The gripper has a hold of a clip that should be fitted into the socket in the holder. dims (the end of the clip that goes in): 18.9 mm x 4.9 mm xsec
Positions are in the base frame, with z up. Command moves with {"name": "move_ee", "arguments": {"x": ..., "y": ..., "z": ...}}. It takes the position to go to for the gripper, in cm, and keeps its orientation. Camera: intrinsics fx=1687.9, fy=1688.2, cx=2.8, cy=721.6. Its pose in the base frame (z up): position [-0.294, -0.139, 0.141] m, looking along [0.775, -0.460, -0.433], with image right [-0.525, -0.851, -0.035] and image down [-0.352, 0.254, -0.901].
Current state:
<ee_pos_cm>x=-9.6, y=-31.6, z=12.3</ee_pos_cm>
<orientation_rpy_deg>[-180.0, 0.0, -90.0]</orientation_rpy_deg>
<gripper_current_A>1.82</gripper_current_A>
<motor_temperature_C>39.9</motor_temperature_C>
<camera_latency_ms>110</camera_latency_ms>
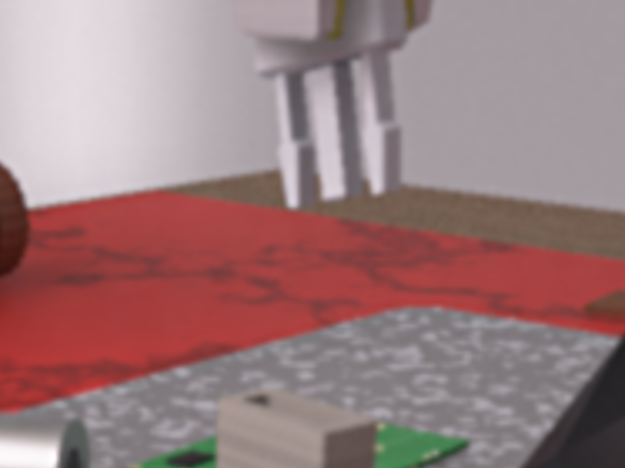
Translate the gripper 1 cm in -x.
{"name": "move_ee", "arguments": {"x": -10.6, "y": -31.6, "z": 12.3}}
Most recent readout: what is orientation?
[-180.0, 0.0, -90.0]
